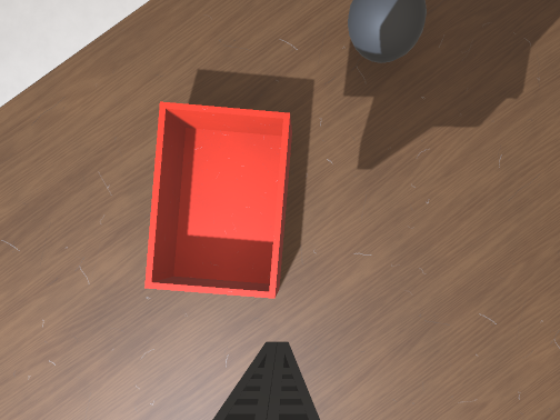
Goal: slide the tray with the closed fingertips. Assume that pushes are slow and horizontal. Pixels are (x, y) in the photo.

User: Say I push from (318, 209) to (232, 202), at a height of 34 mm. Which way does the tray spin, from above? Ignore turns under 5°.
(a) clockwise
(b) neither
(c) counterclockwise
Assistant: b
